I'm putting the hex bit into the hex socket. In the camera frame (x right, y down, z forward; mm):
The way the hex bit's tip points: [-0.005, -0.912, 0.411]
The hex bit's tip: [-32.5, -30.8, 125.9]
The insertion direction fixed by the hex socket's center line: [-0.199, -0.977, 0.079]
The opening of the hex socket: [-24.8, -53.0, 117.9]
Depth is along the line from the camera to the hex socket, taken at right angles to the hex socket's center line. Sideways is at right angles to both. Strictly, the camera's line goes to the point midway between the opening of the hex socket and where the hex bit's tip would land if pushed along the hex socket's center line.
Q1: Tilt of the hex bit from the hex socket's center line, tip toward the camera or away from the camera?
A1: away
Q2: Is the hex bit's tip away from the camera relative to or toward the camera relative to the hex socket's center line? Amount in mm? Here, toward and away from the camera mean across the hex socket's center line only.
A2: away, 11.4 mm
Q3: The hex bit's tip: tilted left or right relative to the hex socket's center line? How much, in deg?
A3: right, 13°
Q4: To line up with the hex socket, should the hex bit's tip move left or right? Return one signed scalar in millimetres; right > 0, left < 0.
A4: +10.2
